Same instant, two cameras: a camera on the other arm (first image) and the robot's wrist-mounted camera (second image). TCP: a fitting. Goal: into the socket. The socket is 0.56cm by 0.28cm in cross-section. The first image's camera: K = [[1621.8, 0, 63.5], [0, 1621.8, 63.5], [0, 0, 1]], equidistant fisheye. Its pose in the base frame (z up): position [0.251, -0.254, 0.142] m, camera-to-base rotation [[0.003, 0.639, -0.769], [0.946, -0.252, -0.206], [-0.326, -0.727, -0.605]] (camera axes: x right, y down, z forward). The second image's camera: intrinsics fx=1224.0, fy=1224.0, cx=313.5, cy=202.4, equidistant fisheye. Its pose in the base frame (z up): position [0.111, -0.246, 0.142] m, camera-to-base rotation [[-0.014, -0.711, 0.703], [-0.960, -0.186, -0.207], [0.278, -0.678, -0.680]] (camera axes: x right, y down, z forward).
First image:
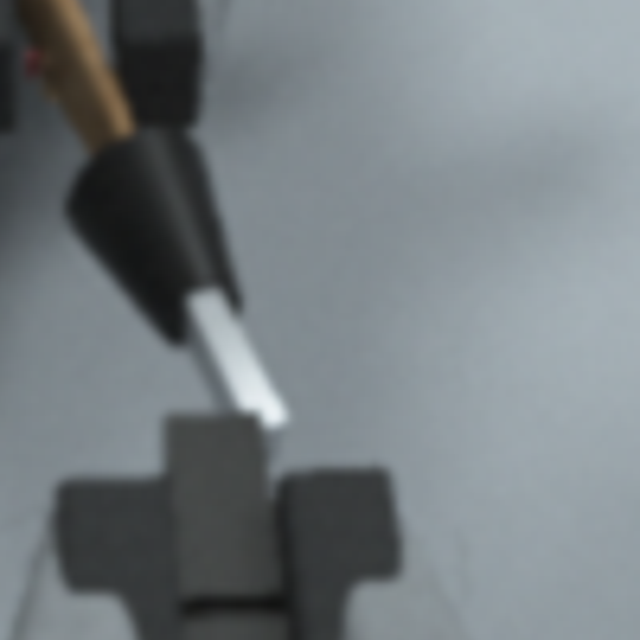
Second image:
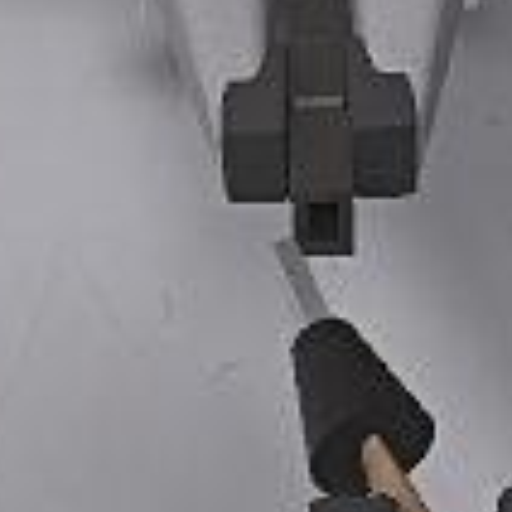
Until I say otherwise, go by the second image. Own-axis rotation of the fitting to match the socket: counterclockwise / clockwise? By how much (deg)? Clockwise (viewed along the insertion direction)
Hard to tell from this view: somewhere between 19 deg clockwise and 11 deg counterclockwise. A closer look or another angle would help.
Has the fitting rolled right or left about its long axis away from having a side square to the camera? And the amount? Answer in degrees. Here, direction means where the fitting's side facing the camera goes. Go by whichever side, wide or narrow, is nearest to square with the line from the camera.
Hard to tell from this view: somewhere between 3 deg left and 27 deg right. A closer look or another angle would help.
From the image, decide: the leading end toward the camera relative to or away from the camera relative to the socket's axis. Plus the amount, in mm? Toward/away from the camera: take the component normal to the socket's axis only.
away, 2 mm
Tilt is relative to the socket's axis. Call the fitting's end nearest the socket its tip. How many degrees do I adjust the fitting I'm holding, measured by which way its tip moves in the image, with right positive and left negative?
17°
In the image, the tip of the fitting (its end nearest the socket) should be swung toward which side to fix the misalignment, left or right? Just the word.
right
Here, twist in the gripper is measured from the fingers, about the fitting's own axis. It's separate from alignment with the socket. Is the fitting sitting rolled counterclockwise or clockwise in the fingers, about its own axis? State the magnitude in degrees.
Unclear from this view: somewhere between 24 deg clockwise and 6 deg counterclockwise. A closer look or another angle would help.
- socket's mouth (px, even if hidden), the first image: [210, 452]
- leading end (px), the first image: [267, 447]
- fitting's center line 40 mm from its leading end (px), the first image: [68, 55]
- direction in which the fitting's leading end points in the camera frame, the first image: [0.31, 0.63, -0.71]
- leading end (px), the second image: [283, 257]
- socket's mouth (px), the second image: [323, 224]
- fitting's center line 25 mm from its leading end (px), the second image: [376, 460]
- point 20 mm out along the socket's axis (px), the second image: [330, 389]
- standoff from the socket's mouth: 2 mm
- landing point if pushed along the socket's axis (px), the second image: [283, 243]
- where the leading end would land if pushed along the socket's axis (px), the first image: [269, 470]
